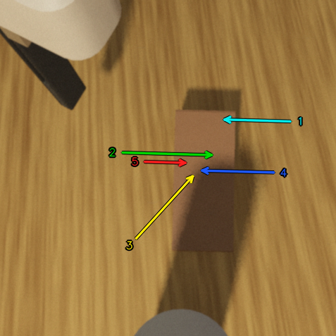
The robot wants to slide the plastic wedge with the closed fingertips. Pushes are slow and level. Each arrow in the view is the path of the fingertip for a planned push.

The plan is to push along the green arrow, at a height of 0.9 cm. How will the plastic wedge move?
It slides, and turns clockwise by about 30° (seen from above).
